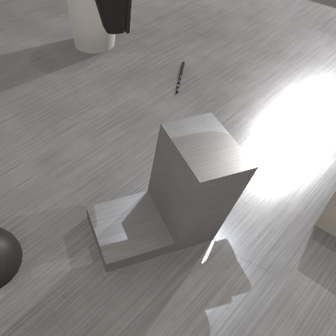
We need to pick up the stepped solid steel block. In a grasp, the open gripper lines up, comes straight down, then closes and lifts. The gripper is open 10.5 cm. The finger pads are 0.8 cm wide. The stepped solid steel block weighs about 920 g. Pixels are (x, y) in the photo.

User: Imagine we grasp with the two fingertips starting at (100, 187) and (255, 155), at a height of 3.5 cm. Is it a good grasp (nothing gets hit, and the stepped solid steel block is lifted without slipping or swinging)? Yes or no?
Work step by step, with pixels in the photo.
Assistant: Way in: clear.
The fingers overlap it by 3.8 cm from their tips.
Width at the pads: 3.0 cm
Once gripped, the pads press on it head-on.
Weight: about 920 g
Center of mass: (175, 197), 1.6 cm horizontally from the middle of where it's gripped
The pads can hold that.
Answer: Yes
